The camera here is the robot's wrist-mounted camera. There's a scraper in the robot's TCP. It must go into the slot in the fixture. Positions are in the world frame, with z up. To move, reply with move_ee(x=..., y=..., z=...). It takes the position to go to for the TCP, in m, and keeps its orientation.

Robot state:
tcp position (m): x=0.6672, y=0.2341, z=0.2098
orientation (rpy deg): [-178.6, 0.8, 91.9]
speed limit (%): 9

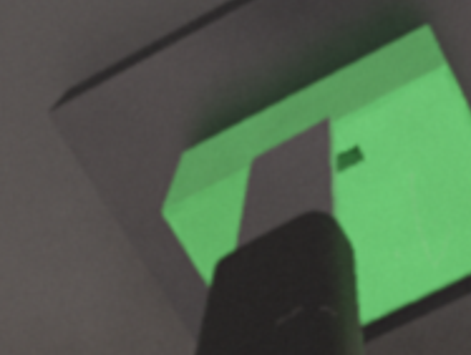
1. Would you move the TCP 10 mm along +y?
move_ee(x=0.6672, y=0.2441, z=0.2098)
